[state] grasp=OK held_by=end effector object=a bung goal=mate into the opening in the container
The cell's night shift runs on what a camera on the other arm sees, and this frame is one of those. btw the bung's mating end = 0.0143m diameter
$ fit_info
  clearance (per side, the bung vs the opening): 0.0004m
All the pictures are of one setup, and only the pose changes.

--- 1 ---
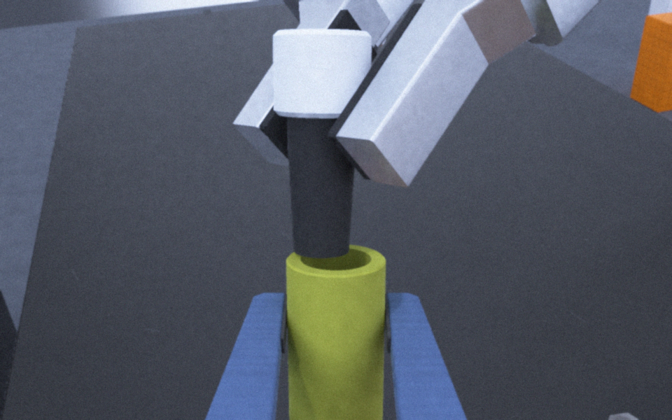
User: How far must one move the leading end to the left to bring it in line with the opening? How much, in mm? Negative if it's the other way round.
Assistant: -3.1

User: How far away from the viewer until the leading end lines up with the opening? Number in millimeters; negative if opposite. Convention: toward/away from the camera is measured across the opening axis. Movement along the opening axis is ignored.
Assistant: -3.2

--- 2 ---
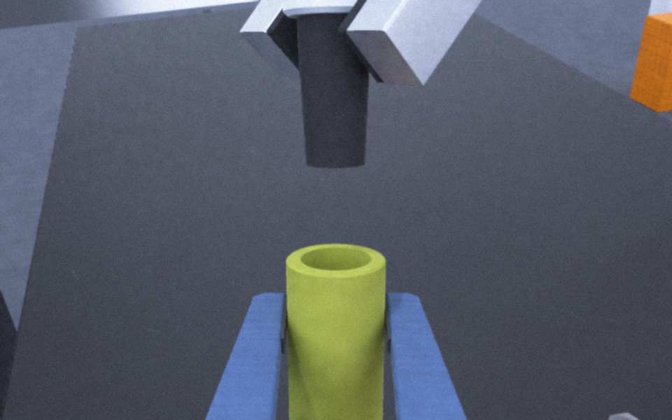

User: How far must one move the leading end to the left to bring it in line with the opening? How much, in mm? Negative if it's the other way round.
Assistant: -0.1

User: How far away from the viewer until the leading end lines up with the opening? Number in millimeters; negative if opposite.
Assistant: -0.2
